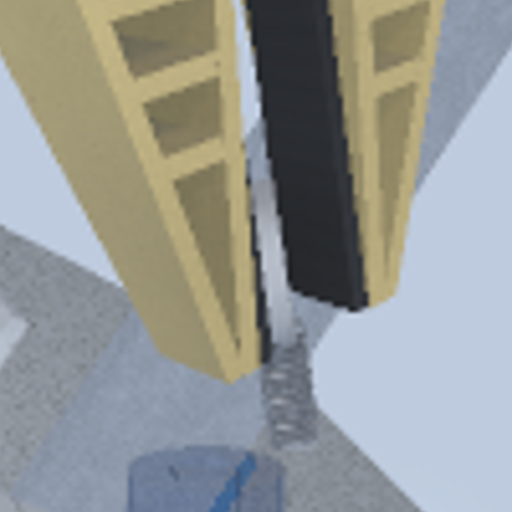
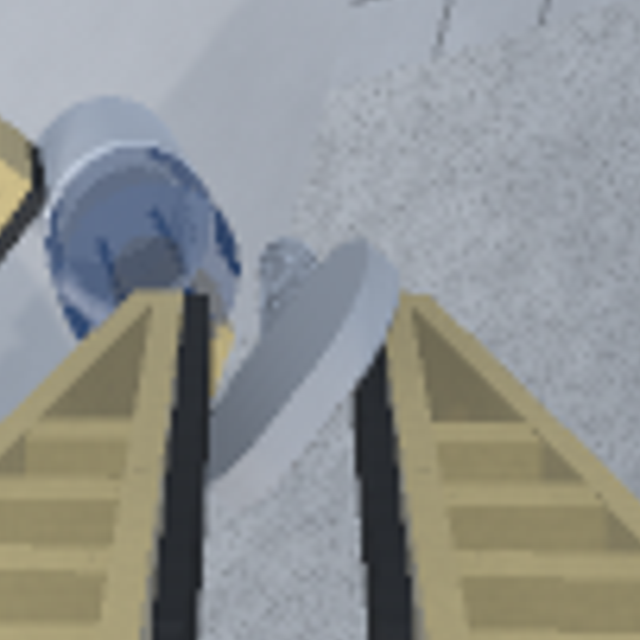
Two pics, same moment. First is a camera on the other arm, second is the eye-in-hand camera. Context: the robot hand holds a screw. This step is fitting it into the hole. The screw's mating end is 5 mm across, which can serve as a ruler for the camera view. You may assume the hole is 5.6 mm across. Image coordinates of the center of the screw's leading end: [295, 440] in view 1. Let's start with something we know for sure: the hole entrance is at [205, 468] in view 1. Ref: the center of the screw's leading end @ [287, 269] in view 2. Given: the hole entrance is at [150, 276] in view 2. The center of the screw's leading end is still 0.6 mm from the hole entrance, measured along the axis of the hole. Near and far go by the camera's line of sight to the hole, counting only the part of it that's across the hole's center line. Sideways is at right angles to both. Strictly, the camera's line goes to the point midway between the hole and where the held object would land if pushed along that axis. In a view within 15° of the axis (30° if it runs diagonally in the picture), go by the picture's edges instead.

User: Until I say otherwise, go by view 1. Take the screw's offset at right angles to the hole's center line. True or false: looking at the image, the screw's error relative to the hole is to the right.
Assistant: True
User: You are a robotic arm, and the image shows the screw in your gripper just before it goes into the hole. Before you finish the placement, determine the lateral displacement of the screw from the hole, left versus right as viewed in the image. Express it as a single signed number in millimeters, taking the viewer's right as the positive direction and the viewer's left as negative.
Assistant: +8 mm
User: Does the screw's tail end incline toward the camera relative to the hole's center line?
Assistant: yes
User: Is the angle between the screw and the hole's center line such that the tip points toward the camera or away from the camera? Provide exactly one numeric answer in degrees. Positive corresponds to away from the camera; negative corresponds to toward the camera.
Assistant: +9
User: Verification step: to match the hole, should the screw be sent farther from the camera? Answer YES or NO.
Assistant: NO
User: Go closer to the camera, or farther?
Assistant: Closer.
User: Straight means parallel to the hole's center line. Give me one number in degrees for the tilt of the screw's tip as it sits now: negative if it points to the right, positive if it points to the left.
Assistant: -8°
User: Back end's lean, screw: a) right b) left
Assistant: b
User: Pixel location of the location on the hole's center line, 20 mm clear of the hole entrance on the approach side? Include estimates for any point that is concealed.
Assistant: [205, 236]
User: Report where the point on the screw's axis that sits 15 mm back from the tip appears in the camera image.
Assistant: [271, 282]
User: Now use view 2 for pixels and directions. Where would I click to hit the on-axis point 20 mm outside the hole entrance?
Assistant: [206, 394]
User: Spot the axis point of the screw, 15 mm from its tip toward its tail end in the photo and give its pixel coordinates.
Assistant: [297, 358]
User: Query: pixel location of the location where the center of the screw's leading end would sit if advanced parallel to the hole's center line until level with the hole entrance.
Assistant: [285, 266]
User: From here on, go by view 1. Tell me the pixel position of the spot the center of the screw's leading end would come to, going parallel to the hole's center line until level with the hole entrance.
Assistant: [295, 447]
